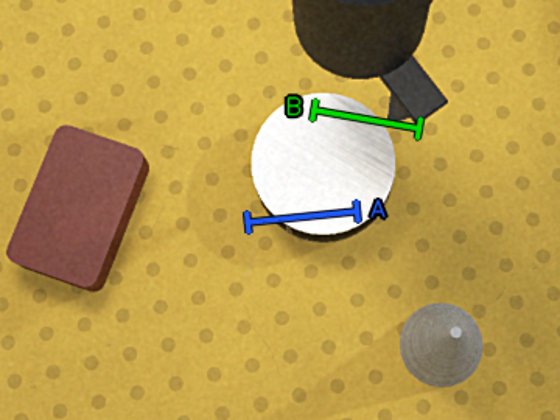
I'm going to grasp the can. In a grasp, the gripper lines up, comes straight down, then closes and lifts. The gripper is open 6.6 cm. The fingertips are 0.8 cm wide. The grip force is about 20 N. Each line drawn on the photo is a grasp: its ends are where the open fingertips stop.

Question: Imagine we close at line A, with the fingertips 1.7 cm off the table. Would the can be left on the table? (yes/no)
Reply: yes
